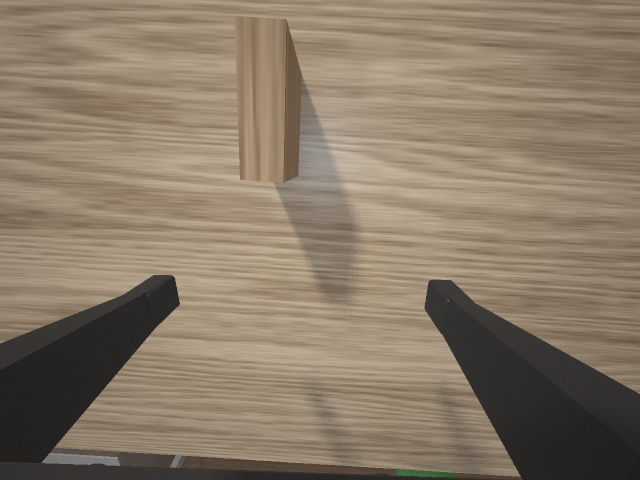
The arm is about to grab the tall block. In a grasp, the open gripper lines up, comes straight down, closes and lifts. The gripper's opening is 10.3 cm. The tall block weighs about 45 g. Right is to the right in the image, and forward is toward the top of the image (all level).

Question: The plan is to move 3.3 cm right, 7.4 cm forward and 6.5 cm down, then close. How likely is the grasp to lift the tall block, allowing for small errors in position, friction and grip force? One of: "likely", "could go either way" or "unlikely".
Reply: unlikely

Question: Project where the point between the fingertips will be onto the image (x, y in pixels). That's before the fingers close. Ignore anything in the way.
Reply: [365, 121]

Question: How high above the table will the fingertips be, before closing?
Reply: 2.0 cm

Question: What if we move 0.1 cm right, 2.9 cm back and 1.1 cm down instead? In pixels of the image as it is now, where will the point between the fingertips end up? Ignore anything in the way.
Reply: [306, 333]

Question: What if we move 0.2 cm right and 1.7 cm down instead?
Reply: [308, 275]
